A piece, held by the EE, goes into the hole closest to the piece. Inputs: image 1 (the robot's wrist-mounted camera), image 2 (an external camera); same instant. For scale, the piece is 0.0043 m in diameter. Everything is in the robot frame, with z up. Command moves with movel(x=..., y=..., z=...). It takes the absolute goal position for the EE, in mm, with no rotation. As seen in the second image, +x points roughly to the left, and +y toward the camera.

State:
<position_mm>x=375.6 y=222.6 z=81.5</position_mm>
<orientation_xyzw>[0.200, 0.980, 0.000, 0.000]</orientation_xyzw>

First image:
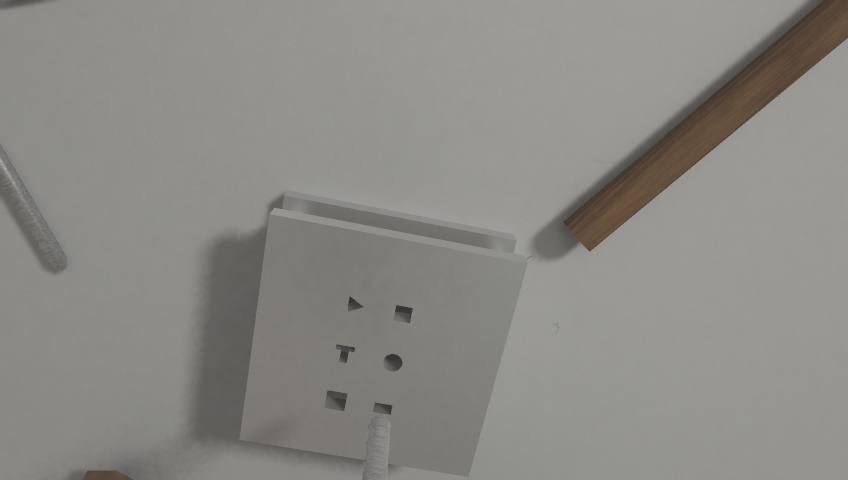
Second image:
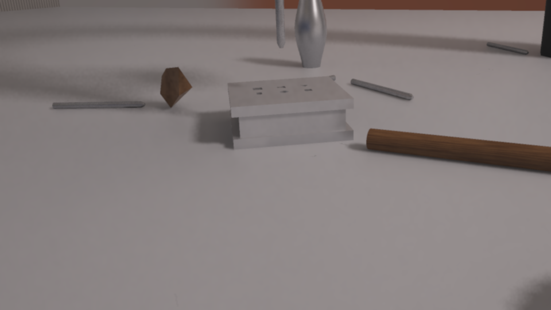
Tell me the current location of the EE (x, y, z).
x=375.6 y=222.6 z=81.5
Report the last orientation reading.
[0.200, 0.980, 0.000, 0.000]
